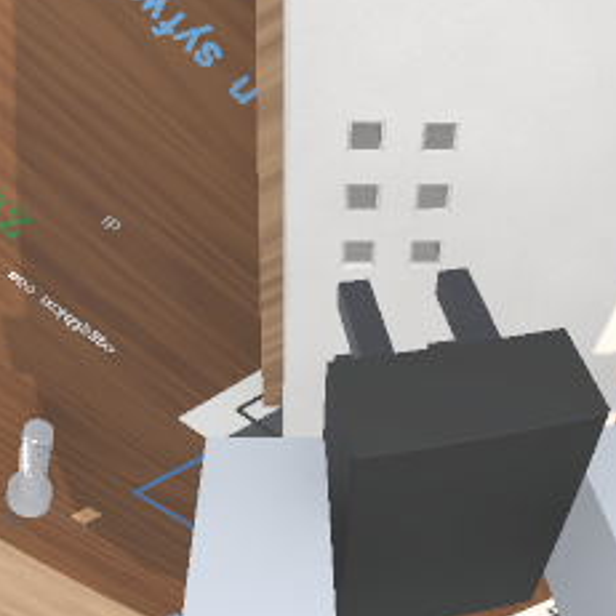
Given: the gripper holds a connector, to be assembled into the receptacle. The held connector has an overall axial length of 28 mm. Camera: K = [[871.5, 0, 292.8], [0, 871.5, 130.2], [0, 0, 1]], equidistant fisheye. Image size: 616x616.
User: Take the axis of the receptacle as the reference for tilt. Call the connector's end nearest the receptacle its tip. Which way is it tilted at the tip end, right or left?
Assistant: left
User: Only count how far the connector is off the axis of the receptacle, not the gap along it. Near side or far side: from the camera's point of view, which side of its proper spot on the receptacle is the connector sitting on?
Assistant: Near side
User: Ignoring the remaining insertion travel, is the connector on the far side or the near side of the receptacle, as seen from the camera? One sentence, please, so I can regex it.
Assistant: It is on the near side.
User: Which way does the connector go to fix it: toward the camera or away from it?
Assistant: Away from the camera, 6.1 mm.
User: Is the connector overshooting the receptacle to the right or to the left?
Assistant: left
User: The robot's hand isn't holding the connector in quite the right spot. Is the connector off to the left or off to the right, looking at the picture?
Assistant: It's off to the left.
